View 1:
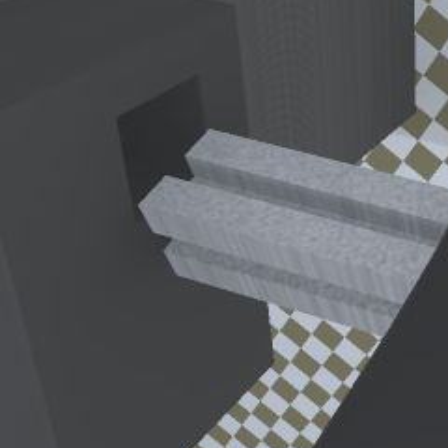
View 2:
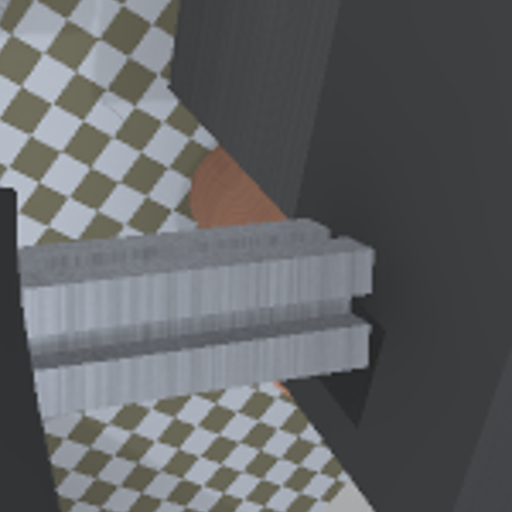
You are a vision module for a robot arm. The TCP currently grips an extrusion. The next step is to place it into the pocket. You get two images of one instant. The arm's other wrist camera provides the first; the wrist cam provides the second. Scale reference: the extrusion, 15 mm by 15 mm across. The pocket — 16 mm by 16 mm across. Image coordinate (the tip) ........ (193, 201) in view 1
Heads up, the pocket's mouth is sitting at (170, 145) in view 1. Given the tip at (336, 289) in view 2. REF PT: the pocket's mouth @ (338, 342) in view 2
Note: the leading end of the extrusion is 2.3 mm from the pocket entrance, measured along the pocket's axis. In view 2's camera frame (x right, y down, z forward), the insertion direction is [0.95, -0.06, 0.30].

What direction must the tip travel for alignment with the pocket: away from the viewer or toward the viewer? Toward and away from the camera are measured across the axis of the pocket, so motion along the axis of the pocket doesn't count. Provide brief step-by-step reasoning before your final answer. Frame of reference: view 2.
View 2: tip at (336, 289), pocket at (338, 342)
View 1: tip at (193, 201), pocket at (170, 145)
Let g be the gap along the axis, d the offset away from view 2's camera, and s the offset downward in view 2
s ≈ -6.7 mm
In view 2 it looks -1.0 mm out along the axis: 0.86 g + 0.52 d + 0.01 s = -1.0
In view 1 it looks 6.9 mm across the axis (down is positive): -0.98 d - 0.22 s = 6.9
Solving: g = 2.3 mm, d = -5.5 mm
So: Away
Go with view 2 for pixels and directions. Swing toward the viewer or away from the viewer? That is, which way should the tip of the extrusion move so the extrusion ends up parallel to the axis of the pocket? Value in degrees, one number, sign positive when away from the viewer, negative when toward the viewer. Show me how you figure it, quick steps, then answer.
If it were straight, the extrusion would be seen about 59° from end-on
It's seen about 59° from end-on
Its back end leans 59 - 59 = 0°
So: 0
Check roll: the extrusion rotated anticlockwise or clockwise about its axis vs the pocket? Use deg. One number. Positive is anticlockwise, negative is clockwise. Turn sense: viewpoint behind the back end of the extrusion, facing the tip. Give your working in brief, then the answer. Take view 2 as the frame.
Across its tip, its midline runs from (333, 344) to (338, 232)
Matched to the pocket, that would run from (324, 336) to (348, 240)
So it's rolled about 17° anticlockwise
So: 17
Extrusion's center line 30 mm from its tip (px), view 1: (381, 253)
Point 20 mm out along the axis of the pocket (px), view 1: (296, 177)
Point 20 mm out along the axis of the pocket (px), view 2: (200, 362)
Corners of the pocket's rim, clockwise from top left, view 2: (319, 258), (385, 331), (358, 430), (297, 351)
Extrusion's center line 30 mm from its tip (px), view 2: (116, 316)
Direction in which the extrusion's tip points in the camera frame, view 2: [0.95, -0.06, 0.30]
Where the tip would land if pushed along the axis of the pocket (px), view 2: (351, 287)
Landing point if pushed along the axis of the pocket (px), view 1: (179, 198)
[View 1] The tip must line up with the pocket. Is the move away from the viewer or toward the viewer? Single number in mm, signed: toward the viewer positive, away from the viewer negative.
5.6
